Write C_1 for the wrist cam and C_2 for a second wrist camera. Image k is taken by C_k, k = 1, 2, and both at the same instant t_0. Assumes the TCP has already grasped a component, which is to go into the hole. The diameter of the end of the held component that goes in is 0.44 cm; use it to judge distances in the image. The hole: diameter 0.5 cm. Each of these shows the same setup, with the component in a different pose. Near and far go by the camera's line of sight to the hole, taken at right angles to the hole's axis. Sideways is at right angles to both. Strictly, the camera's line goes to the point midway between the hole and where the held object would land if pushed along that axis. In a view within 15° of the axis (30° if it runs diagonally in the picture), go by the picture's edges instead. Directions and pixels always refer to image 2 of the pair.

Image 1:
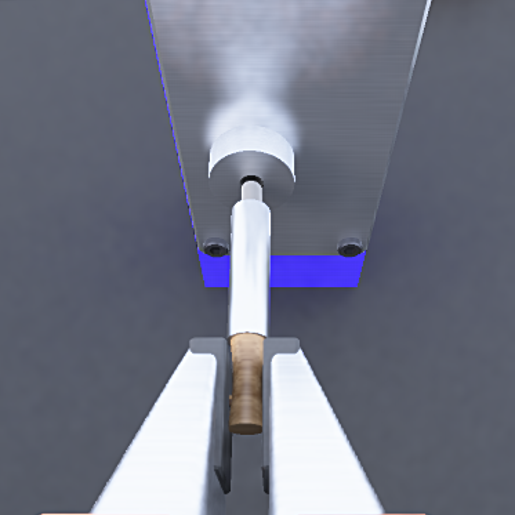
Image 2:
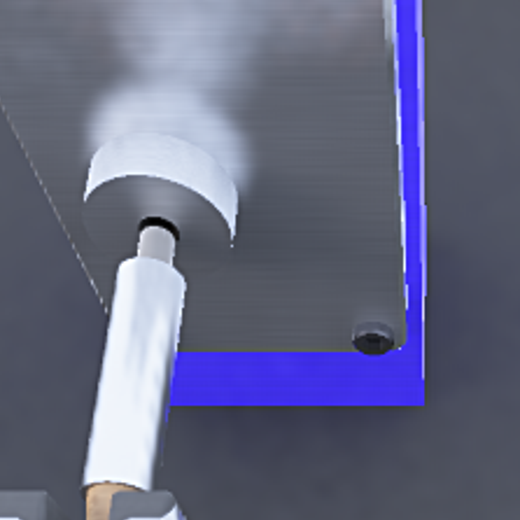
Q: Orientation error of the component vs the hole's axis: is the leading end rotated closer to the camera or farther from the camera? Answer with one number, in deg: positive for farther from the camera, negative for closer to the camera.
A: 0
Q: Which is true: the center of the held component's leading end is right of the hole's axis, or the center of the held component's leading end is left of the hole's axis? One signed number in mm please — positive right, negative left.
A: 0.0
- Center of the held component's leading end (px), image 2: (158, 237)
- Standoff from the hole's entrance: 1.0 mm

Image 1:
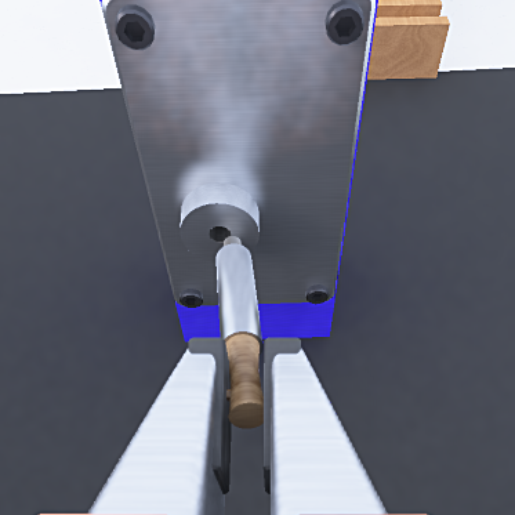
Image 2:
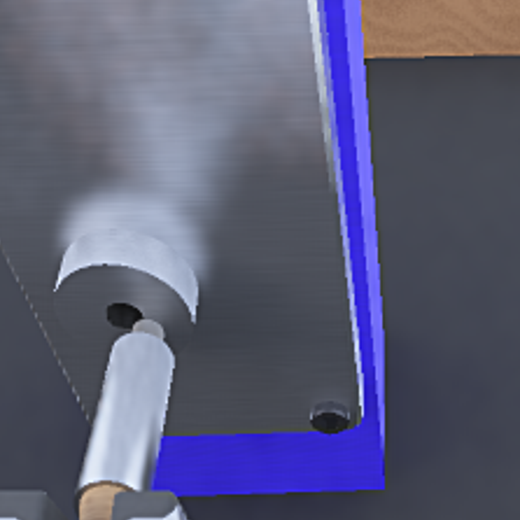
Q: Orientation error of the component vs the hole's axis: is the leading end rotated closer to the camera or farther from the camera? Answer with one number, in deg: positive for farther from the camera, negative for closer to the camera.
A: +14
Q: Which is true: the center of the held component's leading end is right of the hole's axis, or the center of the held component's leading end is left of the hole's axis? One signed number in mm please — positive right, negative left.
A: +3.5
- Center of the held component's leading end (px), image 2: (148, 332)
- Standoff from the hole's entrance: 0.7 mm
